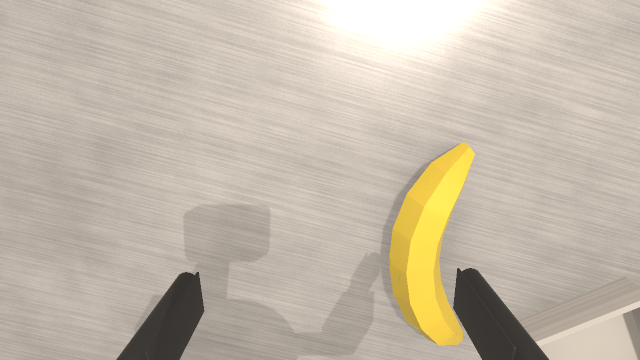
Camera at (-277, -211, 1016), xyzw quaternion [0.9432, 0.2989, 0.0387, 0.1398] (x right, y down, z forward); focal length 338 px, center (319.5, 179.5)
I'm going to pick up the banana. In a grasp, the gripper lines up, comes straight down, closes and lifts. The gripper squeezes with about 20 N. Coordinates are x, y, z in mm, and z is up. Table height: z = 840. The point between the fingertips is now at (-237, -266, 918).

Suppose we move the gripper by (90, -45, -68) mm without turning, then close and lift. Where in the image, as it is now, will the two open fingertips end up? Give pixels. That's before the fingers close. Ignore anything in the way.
(333, 351) and (475, 349)

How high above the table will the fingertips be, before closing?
10 mm

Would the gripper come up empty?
Yes

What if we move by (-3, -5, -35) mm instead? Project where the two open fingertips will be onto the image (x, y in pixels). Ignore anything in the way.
(216, 248) and (411, 245)

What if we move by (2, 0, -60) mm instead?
(246, 223) and (414, 220)
